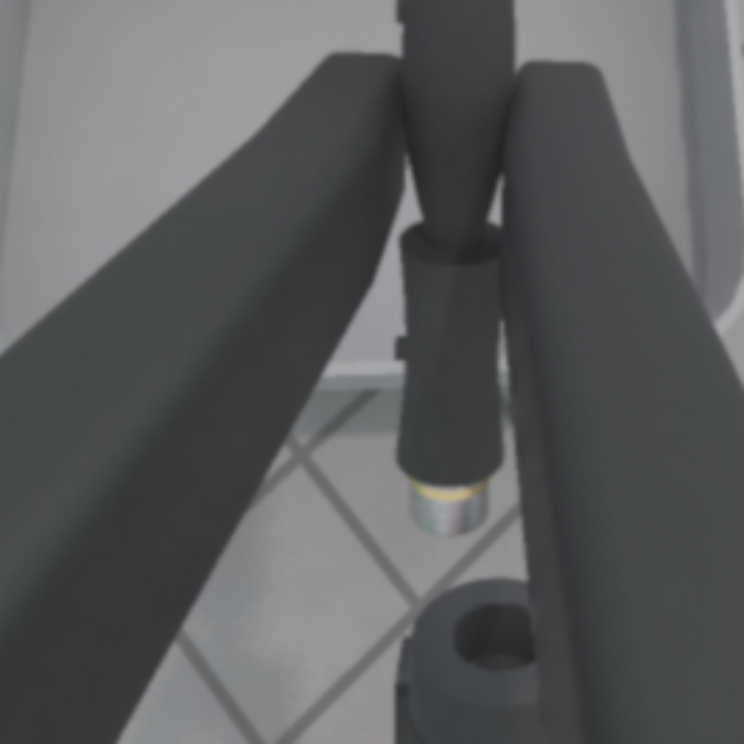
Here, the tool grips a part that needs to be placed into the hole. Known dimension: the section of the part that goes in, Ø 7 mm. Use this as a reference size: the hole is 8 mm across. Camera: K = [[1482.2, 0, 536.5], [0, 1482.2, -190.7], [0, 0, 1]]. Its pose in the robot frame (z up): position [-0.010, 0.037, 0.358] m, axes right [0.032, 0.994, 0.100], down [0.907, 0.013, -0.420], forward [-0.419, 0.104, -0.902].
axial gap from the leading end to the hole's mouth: 1.1 cm
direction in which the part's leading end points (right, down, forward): [-0.03, 0.99, 0.17]
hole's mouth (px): (499, 634)
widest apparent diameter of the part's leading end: 84 px
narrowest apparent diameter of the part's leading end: 53 px
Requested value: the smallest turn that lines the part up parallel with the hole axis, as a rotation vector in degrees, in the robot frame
[0, 0, 0]
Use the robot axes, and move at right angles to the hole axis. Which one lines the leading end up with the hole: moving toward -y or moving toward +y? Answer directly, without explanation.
+y
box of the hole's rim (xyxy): [452, 601, 547, 669]
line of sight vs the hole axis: 51.4 deg
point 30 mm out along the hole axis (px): (509, 303)
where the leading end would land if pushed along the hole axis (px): (446, 630)
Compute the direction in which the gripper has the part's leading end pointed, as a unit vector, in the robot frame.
[0.82, 0.00, -0.57]
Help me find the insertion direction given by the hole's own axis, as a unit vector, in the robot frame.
[0.82, 0.00, -0.57]
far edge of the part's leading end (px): (450, 484)
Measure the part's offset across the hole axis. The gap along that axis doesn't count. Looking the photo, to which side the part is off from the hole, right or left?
Left
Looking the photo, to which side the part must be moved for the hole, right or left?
Right
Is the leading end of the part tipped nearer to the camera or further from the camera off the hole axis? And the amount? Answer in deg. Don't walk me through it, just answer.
0.0 deg
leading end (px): (449, 510)
